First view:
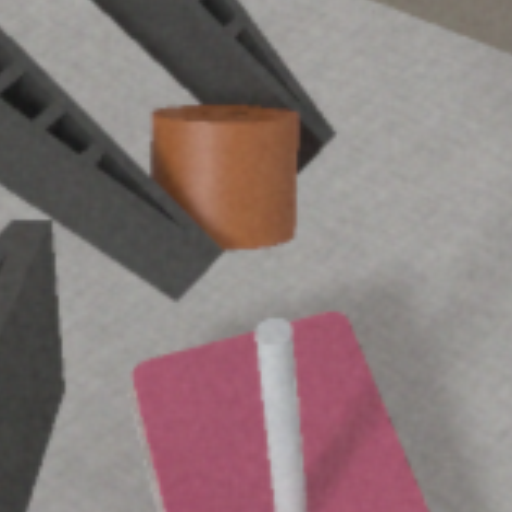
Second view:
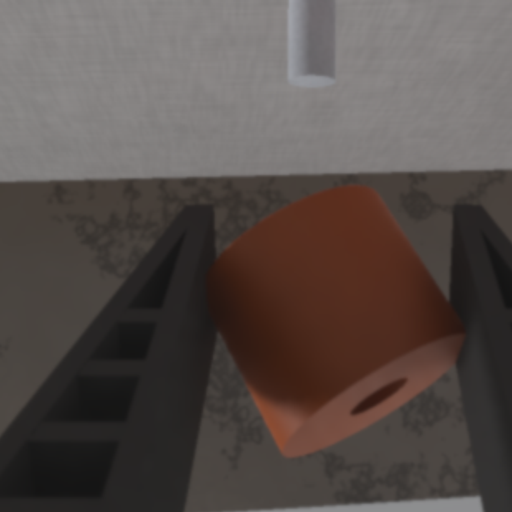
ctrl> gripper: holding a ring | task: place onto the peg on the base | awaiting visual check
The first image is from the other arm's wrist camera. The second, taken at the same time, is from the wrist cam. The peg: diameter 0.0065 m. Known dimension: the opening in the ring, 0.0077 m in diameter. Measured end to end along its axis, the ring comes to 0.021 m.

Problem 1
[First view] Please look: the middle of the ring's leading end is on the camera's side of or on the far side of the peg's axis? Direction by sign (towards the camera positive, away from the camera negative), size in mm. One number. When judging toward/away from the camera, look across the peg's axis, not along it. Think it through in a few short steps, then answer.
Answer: The first view: leading end at [223, 234], peg at [273, 331]
The second view: leading end at [291, 246], peg at [311, 81]
Let g be the gap along the axis, d the offset away from the first view's camera, and s the offset to the right in the first view
s ≈ -7.0 mm
In the first view it looks 17.1 mm out along the axis: 0.65 g + 0.76 d + 0.02 s = 17.1
In the second view it looks 20.3 mm out along the axis: 0.97 g - 0.16 d + 0.18 s = 20.3
Solving: g = 22.8 mm, d = 3.2 mm
Answer: -3.2
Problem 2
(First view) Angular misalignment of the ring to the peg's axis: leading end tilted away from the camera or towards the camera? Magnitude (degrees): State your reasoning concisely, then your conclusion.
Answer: If it were straight, the ring would be seen about 45° from end-on
It's seen about 78° from end-on
Its tail end leans 78 - 45 = 33° away from the camera, so its leading end points towards the camera
Answer: Towards, 33°
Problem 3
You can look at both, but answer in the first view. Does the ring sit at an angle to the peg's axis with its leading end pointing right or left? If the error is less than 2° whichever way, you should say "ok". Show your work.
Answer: Leading end at [223, 234]
20 mm back along its center line: [225, 118]
If it were straight, that would be at [212, 148]
The difference has a component of 15.2 px right
At about 6.02 px/mm, that's 15.2 / 6.02 = 2.5 mm
Its tail end leans asin(2.5 / 20) = 7° that way, so its leading end points left
Answer: Left
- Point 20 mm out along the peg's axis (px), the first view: [266, 254]
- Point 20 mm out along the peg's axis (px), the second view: [311, 229]
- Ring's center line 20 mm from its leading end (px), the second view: [374, 389]
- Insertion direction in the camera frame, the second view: [0.00, -0.97, 0.22]
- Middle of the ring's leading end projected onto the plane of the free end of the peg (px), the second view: [293, 67]
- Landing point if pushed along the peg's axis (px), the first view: [234, 323]
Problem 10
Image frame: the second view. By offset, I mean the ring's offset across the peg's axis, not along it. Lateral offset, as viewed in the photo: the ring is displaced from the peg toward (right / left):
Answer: Left
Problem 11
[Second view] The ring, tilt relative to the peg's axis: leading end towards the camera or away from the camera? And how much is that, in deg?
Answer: Away, 18°
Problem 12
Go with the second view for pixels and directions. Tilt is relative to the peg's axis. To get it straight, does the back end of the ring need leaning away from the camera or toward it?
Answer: Away from the camera
